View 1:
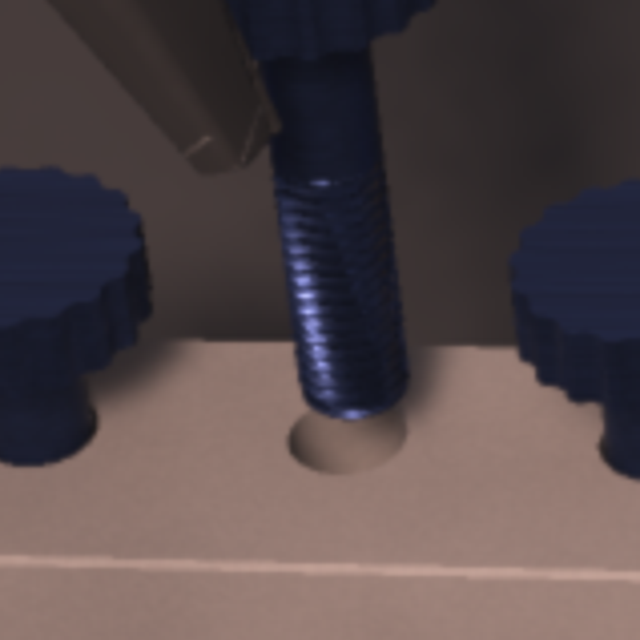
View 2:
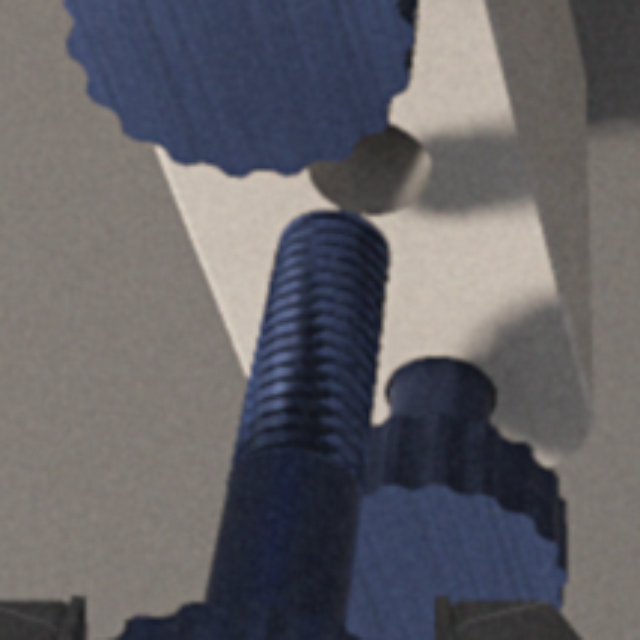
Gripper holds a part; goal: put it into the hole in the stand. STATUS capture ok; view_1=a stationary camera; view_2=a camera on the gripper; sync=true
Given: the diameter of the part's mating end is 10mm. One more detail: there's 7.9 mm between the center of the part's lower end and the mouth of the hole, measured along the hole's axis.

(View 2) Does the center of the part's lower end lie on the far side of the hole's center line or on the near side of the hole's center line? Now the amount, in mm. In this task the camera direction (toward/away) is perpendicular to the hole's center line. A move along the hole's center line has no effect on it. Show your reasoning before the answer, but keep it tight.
View 2: tip at (334,249), hole at (368,168)
View 1: tip at (355,387), hole at (347,436)
Let g be the gap along the axis, d the offset away from view 2's camera, and s the offset to the right in view 2
s ≈ -1.8 mm
In view 2 it looks 7.2 mm out along the axis: 0.64 g + 0.77 d + 0.01 s = 7.2
In view 1 it looks 4.2 mm out along the axis: 0.78 g - 0.36 d + 0.51 s = 4.2
Solving: g = 7.9 mm, d = 2.8 mm
Answer: Far side, 2.8 mm
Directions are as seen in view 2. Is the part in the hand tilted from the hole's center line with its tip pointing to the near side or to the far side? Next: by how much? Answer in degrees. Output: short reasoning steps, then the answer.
Tip at (334,249)
30 mm back along its center line: (287,540)
If it were straight, that would be at (287,540)
The difference has a component of 0.0 px to the near side
At about 9.33 px/mm, that's 0.0 / 9.33 = 0.0 mm
Its rear end leans asin(0.0 / 30) = 0° that way
Answer: 0°
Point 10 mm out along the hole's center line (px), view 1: (336,350)
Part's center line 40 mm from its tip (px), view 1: (310,18)
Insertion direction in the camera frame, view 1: [0.01, 0.81, 0.58]
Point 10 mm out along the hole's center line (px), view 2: (357,245)
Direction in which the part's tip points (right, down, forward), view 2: [0.08, -0.56, 0.83]
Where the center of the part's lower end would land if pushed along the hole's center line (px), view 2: (344,189)
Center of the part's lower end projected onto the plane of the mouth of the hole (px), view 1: (364,455)
